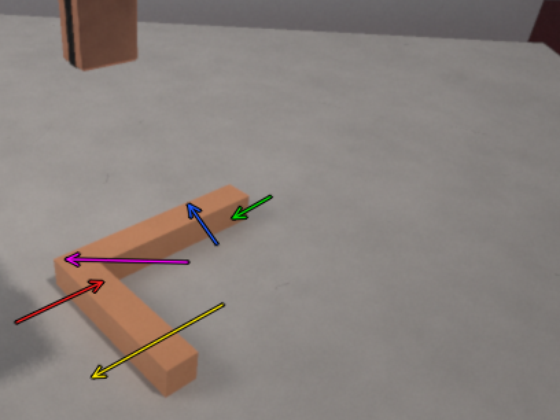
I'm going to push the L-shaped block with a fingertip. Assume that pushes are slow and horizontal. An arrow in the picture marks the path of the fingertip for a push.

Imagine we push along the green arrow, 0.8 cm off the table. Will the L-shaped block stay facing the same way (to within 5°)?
Yes.
